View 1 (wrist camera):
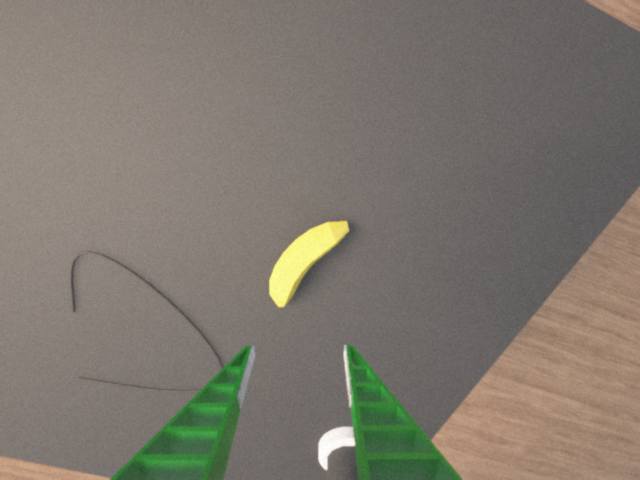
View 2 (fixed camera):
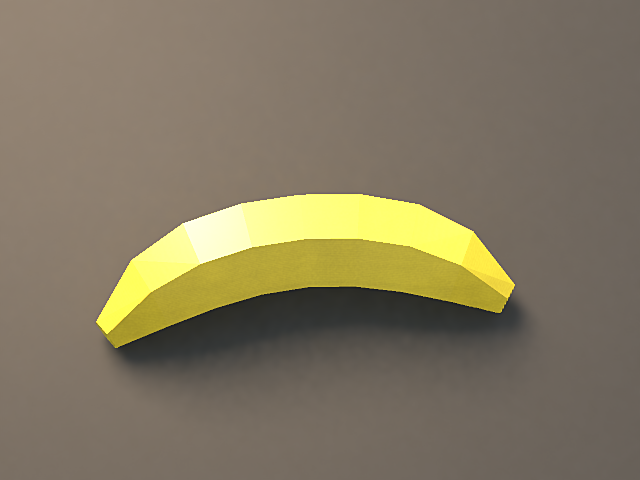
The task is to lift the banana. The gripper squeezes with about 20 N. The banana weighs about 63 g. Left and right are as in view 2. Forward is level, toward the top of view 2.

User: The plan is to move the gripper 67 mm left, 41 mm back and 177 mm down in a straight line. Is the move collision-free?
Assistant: No
